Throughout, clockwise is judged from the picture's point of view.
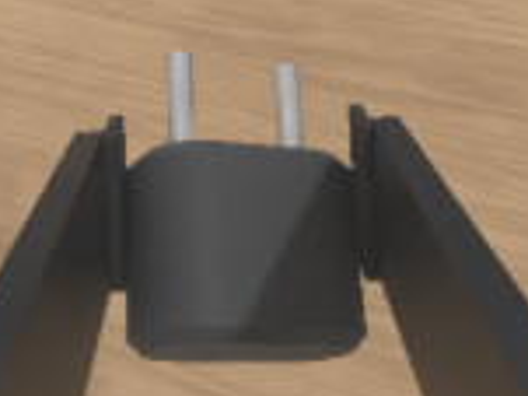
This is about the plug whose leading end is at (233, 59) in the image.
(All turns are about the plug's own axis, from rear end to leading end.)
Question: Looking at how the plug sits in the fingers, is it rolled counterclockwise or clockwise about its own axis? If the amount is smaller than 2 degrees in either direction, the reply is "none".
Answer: Clockwise
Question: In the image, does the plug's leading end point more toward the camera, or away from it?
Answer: Away
